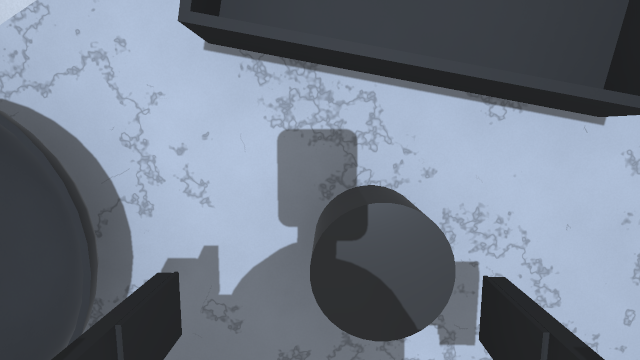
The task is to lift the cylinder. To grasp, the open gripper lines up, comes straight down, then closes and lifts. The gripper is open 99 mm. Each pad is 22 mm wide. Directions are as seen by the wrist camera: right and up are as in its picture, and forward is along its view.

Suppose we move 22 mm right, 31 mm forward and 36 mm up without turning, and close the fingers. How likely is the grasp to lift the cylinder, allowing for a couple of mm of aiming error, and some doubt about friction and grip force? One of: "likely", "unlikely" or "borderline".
borderline

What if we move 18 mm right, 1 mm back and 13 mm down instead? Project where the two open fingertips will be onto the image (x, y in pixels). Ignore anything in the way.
[233, 341] and [537, 347]

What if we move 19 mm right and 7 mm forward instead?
[243, 295] and [526, 300]
